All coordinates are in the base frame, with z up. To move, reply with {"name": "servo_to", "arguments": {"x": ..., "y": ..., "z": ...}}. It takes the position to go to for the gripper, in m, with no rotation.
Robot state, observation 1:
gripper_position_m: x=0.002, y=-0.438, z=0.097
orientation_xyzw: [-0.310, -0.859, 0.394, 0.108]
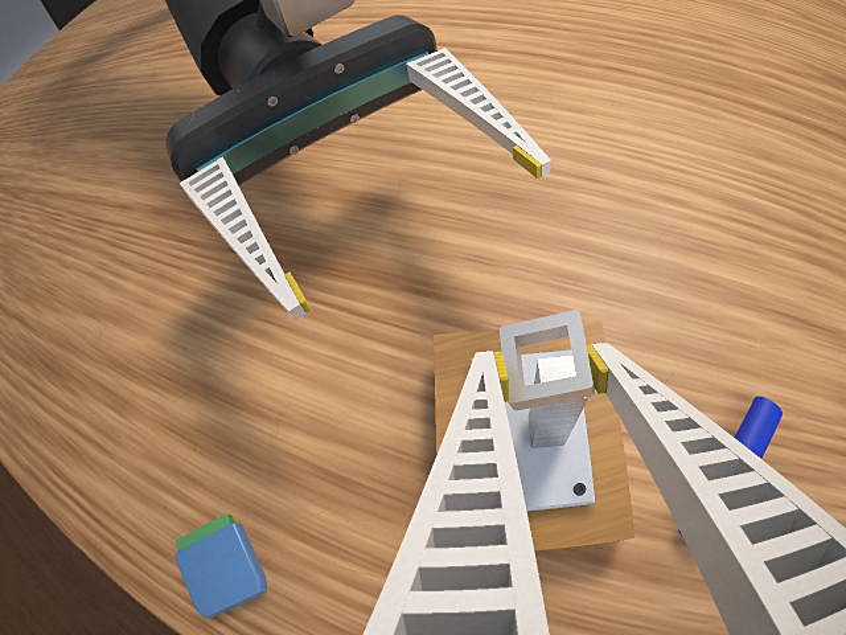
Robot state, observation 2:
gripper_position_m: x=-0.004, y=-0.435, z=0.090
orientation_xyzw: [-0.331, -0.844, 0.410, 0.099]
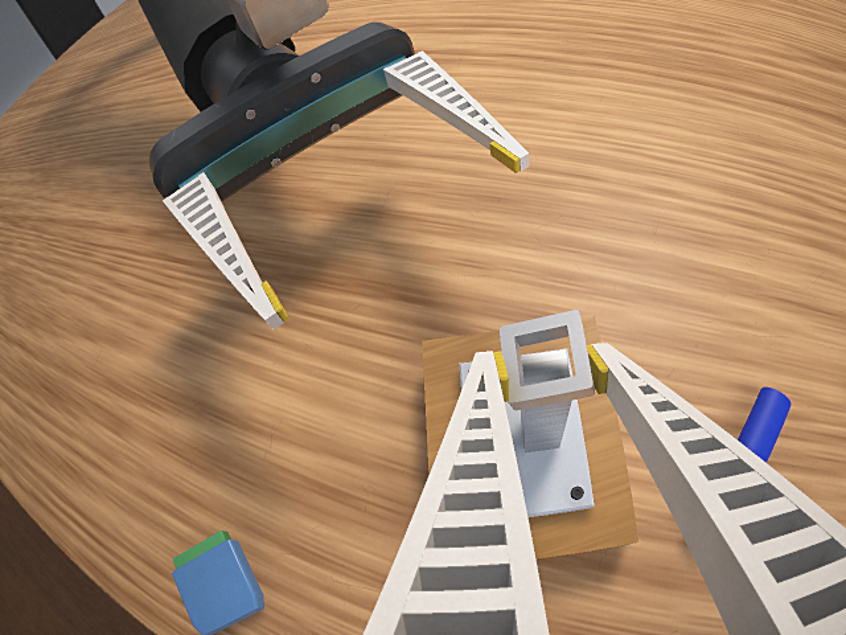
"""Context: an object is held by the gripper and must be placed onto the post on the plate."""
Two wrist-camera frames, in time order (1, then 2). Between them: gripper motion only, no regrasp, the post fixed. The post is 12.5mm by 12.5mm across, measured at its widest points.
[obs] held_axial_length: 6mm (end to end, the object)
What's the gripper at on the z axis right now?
0.090
